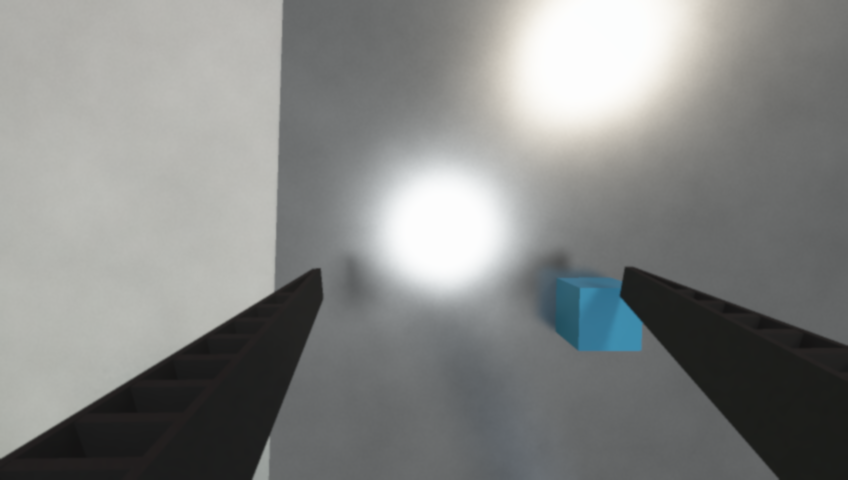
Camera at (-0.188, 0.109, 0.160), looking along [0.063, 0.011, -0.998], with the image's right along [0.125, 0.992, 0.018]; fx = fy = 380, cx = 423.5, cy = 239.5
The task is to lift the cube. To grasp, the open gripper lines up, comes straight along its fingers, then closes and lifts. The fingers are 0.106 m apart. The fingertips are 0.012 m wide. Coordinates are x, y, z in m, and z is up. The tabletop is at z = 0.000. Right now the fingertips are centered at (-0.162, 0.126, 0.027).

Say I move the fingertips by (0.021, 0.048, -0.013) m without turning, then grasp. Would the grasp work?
Yes.

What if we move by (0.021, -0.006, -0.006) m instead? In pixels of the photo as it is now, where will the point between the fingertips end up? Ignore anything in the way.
(462, 336)

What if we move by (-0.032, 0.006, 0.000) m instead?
(480, 190)

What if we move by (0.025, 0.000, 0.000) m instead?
(481, 349)

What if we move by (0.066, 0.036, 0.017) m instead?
(616, 479)
